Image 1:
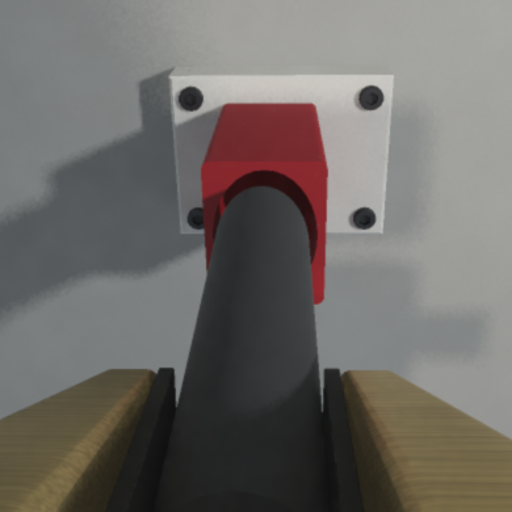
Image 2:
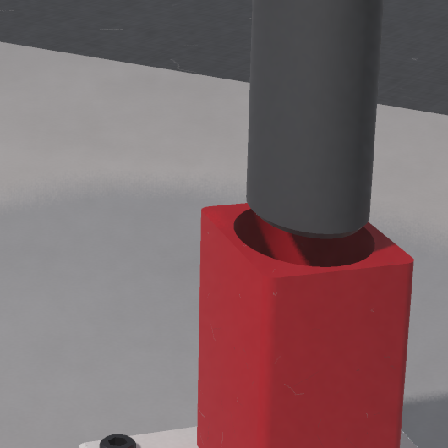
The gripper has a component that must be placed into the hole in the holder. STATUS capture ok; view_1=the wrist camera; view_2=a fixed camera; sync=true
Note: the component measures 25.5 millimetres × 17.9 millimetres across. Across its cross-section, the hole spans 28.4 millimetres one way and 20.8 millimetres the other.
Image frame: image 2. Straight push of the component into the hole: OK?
Yes. It's lined up and straight, so push it straight in.

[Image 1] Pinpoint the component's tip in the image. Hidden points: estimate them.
[262, 244]

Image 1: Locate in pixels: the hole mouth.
[265, 236]

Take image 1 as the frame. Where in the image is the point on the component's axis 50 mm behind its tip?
[248, 443]

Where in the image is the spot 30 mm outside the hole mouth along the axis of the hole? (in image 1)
[259, 326]

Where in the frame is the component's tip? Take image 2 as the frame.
[306, 212]

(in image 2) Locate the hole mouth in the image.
[303, 233]

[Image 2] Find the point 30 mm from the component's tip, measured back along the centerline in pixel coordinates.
[316, 21]

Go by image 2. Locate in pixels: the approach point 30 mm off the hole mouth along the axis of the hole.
[312, 44]

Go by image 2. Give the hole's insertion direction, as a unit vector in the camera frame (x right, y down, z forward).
[-0.03, 0.93, 0.36]

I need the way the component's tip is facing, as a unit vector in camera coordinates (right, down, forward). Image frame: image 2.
[-0.03, 0.93, 0.36]

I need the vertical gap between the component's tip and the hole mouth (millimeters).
3.4 mm

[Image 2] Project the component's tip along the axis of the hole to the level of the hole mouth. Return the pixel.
[305, 233]

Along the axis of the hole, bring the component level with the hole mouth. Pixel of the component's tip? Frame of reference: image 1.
[263, 236]
